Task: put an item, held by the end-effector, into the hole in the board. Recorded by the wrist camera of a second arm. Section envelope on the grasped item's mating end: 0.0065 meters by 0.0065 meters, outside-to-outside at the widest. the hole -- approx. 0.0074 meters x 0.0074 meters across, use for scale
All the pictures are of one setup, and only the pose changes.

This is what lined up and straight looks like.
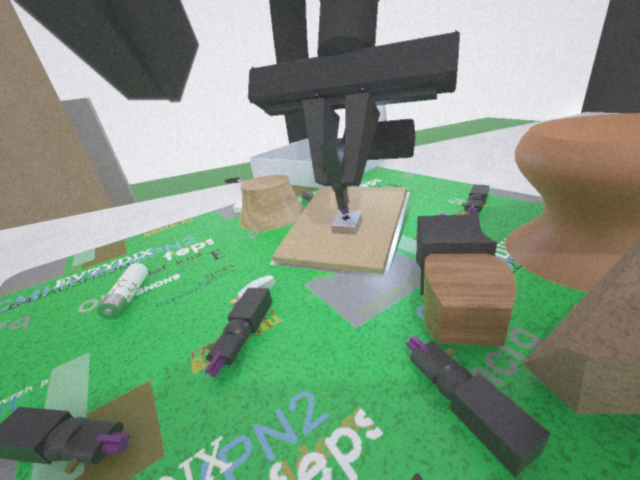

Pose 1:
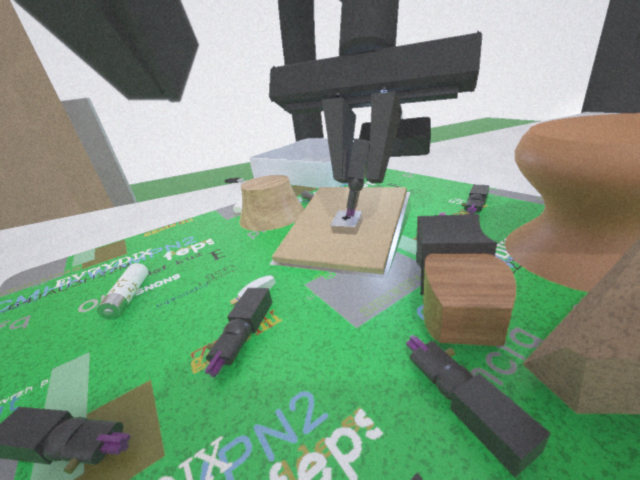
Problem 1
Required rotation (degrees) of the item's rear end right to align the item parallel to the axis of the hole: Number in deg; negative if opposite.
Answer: -20
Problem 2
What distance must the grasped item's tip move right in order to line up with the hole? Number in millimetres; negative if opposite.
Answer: -3

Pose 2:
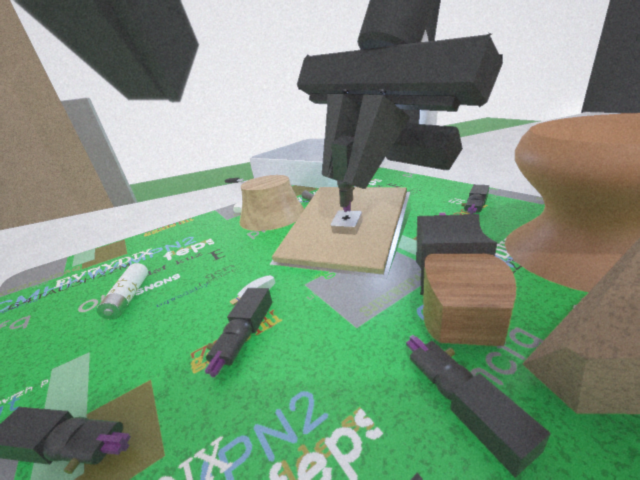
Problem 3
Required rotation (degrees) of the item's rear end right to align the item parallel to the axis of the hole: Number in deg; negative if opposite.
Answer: -7
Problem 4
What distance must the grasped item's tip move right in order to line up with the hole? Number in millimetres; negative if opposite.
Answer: -2

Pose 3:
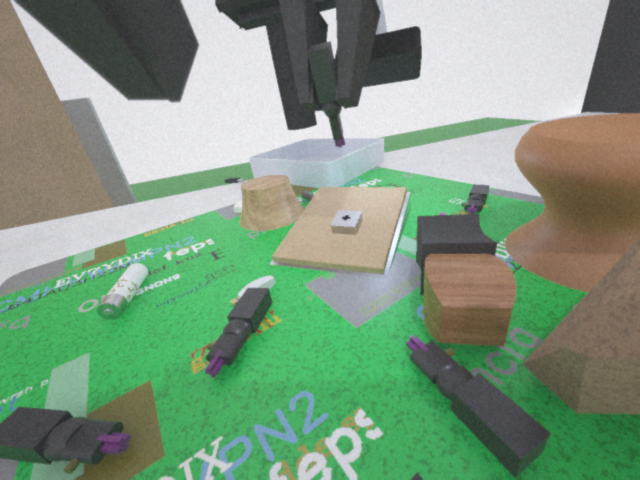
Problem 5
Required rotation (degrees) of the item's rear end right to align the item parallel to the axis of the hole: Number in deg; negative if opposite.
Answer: +2
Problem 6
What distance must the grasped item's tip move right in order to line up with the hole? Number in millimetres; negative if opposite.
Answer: -5

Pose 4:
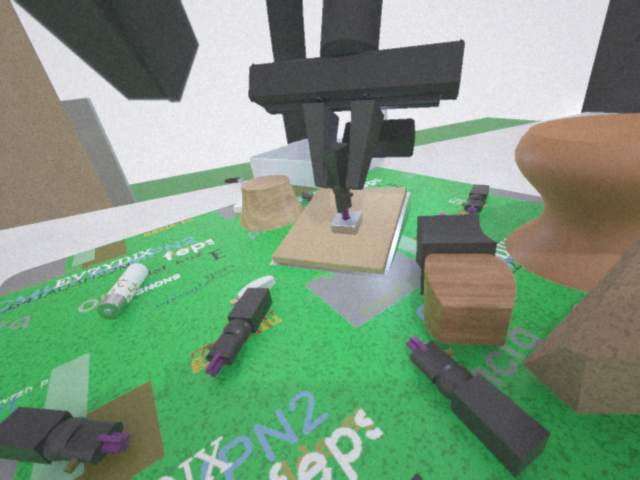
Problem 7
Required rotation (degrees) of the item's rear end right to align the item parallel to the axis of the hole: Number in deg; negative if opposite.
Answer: -2
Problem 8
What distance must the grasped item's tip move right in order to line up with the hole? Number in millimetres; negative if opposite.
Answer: 0
